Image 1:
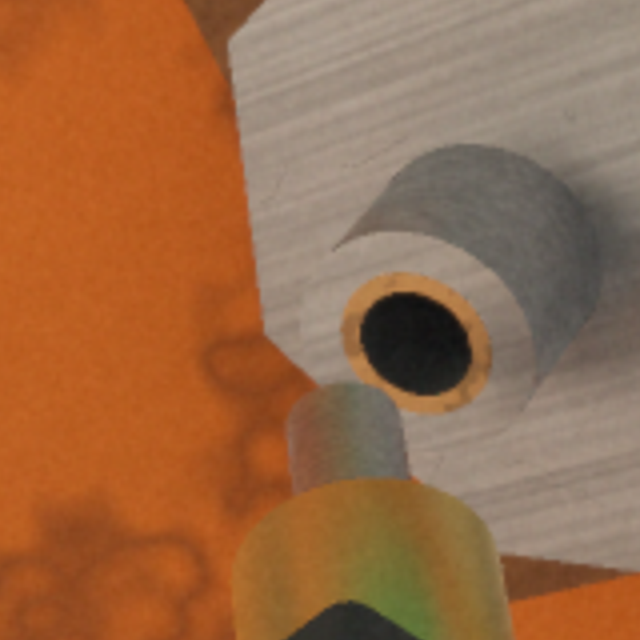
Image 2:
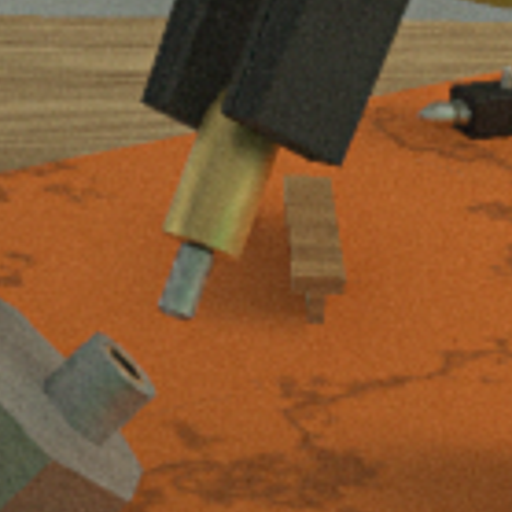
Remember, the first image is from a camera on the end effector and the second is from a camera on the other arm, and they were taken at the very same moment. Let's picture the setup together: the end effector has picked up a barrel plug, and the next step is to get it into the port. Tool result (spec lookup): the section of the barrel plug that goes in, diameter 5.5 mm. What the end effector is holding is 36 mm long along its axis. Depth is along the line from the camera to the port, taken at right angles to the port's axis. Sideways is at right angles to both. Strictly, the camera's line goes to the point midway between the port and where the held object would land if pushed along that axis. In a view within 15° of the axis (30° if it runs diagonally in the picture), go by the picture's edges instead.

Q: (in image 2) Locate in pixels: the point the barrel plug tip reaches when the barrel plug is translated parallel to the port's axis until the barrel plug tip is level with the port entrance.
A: (122, 364)
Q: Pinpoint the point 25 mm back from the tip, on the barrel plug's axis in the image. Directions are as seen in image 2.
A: (233, 156)
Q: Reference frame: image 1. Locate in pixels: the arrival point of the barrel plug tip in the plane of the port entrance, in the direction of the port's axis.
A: (418, 316)
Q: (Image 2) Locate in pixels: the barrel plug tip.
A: (173, 317)
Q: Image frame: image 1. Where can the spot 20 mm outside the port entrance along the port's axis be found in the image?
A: (257, 546)
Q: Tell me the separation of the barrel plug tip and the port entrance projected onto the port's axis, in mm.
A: 10.1 mm
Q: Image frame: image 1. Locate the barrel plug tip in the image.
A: (341, 413)
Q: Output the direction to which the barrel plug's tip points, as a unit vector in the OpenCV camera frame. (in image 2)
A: [-0.34, 0.93, -0.15]
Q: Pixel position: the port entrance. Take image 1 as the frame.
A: (415, 343)
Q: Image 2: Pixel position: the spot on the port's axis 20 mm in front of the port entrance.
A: (225, 270)
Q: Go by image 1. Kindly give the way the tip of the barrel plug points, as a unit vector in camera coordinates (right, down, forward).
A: [0.01, -0.65, 0.76]
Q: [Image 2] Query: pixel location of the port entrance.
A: (125, 364)
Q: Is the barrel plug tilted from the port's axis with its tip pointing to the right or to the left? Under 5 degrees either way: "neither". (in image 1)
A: Left
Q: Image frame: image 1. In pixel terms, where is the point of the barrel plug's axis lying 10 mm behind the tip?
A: (362, 560)
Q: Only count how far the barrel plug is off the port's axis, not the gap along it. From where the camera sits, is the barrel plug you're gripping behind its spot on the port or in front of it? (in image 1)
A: In front
